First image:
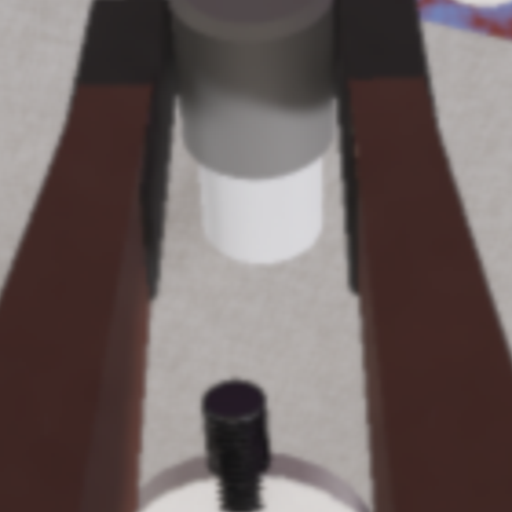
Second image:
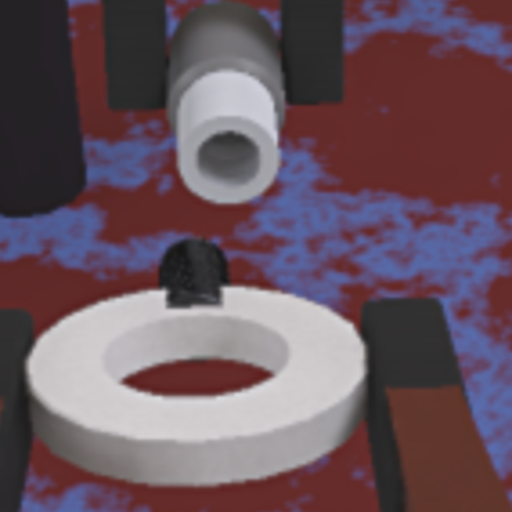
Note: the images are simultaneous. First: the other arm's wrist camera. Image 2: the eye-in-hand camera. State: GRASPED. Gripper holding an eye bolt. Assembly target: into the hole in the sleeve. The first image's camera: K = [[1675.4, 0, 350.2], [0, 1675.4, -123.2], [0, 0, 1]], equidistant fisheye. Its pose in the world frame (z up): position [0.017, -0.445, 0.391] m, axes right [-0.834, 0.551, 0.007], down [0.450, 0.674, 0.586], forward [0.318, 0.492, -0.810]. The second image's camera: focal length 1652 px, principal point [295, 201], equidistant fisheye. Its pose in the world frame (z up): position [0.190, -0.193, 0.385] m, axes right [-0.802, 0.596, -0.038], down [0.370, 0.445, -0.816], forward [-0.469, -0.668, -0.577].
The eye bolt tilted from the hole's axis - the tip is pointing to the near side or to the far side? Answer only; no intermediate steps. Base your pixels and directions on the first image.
Far side
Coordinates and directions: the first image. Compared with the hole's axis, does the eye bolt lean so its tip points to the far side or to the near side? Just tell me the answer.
Far side
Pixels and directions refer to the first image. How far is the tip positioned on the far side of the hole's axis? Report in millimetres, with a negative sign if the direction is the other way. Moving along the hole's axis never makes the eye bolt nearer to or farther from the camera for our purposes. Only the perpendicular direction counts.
-1.9
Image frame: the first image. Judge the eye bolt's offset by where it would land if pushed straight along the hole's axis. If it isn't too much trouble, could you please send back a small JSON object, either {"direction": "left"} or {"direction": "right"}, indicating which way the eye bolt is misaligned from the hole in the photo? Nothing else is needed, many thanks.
{"direction": "left"}
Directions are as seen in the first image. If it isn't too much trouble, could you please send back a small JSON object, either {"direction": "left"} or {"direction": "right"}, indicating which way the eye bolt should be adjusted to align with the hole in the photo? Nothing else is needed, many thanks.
{"direction": "right"}
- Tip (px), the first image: [233, 398]
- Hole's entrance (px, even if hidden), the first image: [262, 221]
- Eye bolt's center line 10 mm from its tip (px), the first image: [239, 461]
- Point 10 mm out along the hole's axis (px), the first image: [266, 285]
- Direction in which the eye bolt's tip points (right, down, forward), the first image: [-0.03, -0.93, -0.37]
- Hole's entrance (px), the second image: [228, 160]
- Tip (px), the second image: [193, 268]
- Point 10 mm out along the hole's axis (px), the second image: [230, 202]
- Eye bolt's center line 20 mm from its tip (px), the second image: [196, 346]
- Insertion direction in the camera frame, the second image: [-0.06, -0.52, 0.85]
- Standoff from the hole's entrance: 27.0 mm
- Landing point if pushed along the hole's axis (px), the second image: [192, 146]
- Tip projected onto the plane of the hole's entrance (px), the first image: [221, 235]
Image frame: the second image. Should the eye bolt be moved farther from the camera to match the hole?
Yes
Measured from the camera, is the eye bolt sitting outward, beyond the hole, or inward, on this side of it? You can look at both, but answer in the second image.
Inward
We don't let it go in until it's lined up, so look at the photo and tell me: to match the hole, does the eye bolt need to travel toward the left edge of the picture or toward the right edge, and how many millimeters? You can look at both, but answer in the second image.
Toward the right edge, 4.5 mm
